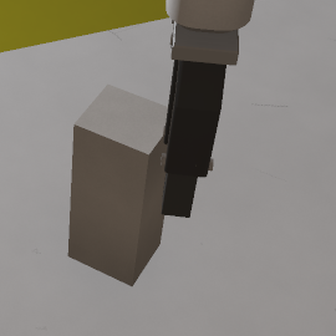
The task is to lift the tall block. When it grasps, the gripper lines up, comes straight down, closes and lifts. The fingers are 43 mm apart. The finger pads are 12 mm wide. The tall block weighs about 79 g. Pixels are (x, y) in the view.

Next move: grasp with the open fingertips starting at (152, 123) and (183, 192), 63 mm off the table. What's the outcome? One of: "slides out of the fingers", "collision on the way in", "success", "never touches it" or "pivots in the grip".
slides out of the fingers
